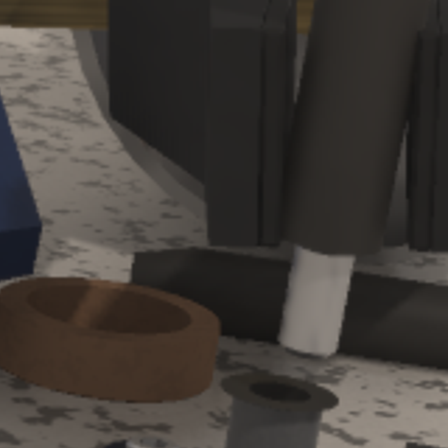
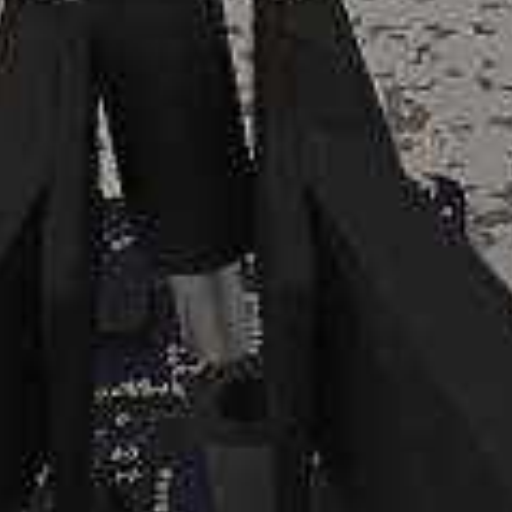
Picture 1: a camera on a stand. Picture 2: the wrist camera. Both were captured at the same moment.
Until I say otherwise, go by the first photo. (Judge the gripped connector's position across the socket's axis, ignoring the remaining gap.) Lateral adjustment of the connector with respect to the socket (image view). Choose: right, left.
Left
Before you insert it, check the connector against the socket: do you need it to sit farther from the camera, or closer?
Farther
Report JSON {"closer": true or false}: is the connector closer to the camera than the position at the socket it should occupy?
{"closer": true}
